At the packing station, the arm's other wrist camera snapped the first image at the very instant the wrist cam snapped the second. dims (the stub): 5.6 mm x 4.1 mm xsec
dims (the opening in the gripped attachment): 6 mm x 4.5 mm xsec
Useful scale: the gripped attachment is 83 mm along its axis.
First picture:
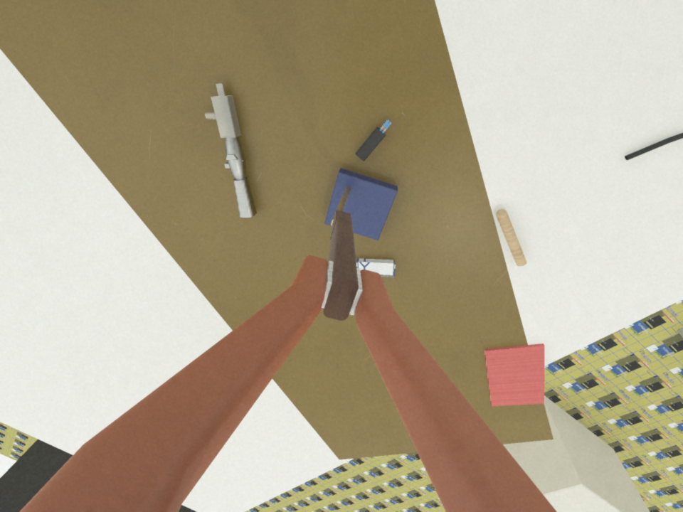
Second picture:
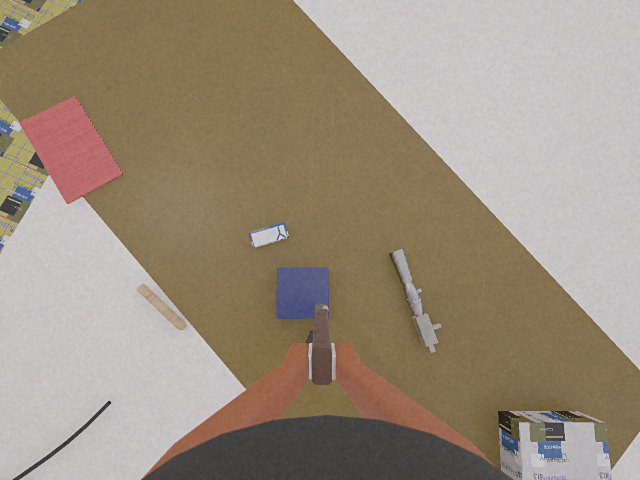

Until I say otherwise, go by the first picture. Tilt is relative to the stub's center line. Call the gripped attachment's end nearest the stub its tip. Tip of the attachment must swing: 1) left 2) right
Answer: 2
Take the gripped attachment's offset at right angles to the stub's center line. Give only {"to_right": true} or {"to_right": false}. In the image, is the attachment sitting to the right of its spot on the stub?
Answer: {"to_right": true}
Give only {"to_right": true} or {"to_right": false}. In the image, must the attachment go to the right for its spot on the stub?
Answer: {"to_right": false}
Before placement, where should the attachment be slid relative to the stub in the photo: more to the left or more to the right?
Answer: It should be slid more to the left.
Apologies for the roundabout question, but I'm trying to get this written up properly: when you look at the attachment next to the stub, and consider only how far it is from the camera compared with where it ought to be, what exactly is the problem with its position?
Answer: It's too close to the camera
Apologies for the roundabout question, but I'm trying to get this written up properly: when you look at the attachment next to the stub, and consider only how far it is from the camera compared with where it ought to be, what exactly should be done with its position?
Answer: Move it farther from the camera
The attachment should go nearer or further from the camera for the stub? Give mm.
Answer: Further, 4.5 mm.
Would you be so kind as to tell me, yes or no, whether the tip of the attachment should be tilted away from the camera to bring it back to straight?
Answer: No
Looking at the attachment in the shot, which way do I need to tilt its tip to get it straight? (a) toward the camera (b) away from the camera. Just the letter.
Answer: a
